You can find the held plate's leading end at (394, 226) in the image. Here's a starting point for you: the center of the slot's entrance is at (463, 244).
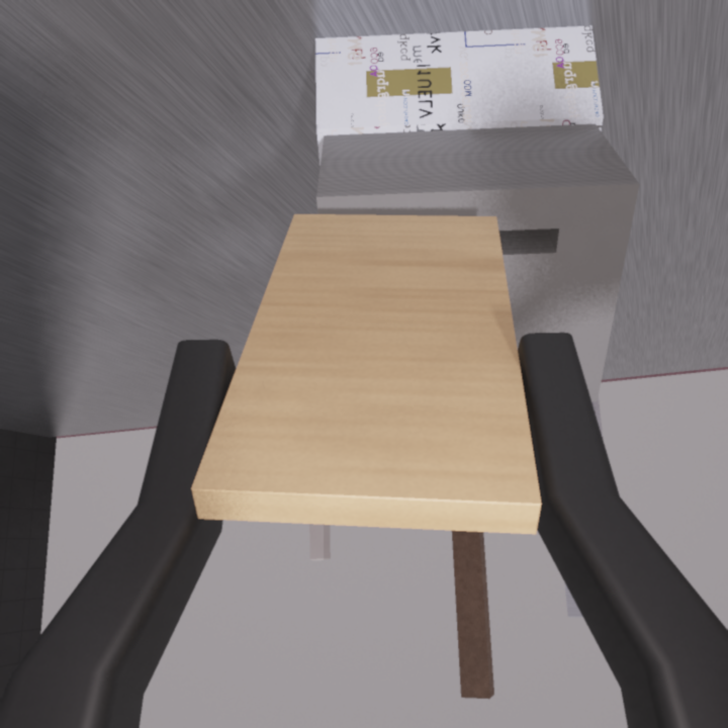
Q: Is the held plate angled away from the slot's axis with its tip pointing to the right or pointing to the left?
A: Right
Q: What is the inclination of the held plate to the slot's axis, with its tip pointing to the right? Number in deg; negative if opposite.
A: 4
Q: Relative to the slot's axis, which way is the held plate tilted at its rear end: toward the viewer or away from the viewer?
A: Toward
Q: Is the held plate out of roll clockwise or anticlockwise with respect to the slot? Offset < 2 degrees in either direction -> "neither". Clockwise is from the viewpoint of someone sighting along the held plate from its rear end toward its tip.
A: neither
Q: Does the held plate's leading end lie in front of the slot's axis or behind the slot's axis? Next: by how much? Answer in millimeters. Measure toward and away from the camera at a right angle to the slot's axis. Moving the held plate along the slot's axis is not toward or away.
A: In front, 13 mm
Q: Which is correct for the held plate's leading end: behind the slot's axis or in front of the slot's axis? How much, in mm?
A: In front, 13 mm
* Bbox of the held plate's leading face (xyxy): [294, 213, 496, 239]
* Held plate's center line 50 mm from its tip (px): (380, 354)
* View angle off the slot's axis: 29 degrees
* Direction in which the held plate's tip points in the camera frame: [0.08, -0.58, 0.81]
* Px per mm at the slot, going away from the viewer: 3.6
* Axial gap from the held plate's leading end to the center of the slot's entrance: 10 mm
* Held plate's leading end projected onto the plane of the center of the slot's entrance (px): (393, 207)
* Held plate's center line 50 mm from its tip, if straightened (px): (404, 360)
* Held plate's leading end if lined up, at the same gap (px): (467, 265)
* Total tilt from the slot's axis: 5 degrees
